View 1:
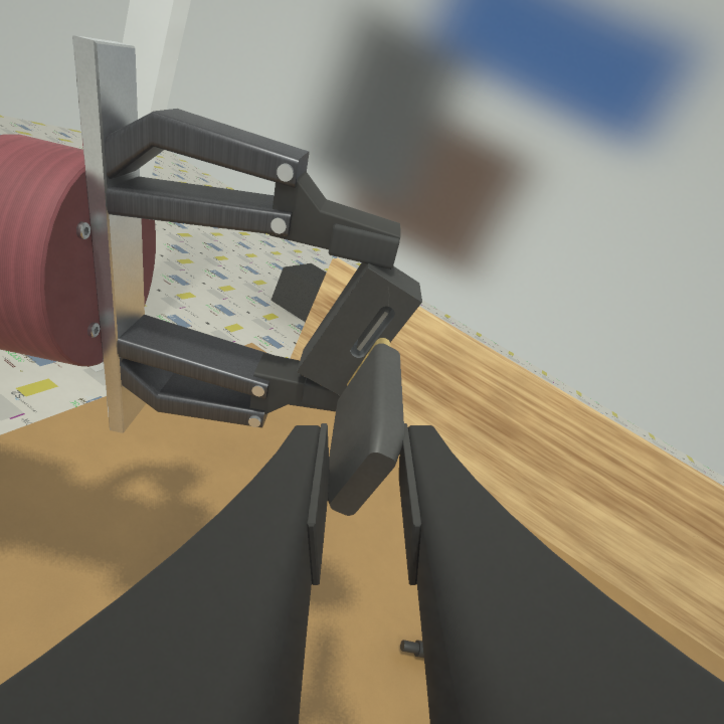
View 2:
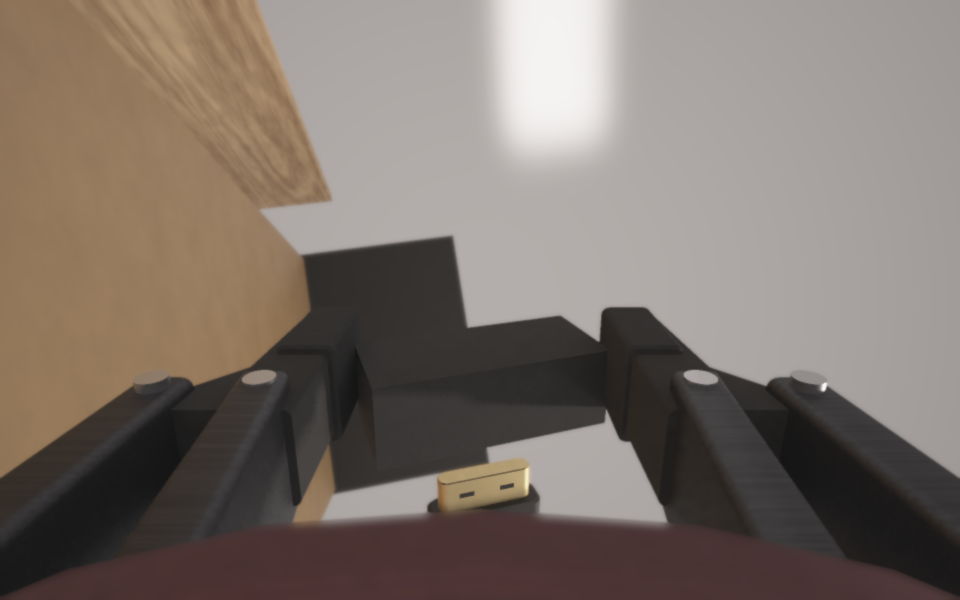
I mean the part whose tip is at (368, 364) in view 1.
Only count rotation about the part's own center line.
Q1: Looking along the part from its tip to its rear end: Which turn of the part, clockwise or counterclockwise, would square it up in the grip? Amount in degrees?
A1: Clockwise, 30 degrees

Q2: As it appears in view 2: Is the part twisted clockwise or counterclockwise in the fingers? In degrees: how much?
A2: Counterclockwise, 30 degrees

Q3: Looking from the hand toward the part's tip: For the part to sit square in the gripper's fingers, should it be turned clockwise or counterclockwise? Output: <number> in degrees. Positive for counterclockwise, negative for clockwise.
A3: +30
